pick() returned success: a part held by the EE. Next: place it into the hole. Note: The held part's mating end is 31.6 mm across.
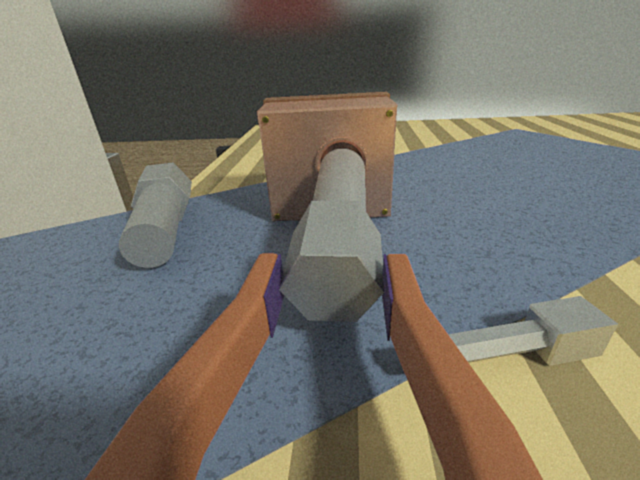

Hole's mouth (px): [341, 164]
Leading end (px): [342, 170]
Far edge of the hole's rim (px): [344, 184]
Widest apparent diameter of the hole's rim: 44 px
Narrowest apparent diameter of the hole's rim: 42 px
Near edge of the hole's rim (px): [338, 143]
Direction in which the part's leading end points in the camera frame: [0.09, -0.60, 0.80]
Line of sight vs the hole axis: 17°
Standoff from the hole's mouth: 13.1 mm
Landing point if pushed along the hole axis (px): [341, 164]
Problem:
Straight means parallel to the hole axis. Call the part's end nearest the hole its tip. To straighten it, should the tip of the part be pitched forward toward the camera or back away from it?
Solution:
The tip should be pitched back away from the camera.
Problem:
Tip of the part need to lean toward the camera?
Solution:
No
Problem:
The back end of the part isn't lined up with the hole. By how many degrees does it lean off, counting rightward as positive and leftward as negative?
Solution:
-6°
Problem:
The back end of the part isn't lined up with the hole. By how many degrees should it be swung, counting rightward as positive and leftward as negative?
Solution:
+6°
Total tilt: 9°
